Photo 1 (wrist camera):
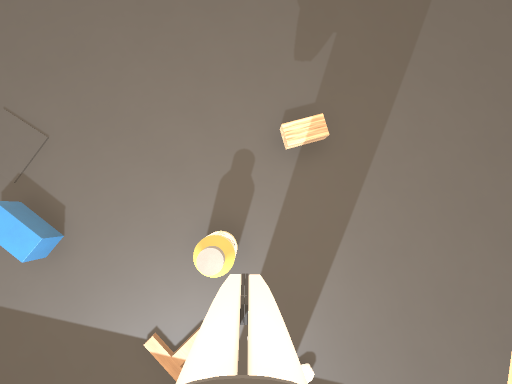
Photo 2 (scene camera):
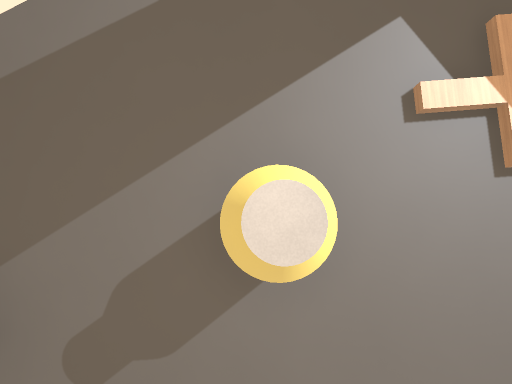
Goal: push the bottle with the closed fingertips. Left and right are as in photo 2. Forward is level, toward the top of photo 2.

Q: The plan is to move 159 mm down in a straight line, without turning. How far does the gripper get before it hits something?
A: About 137 mm
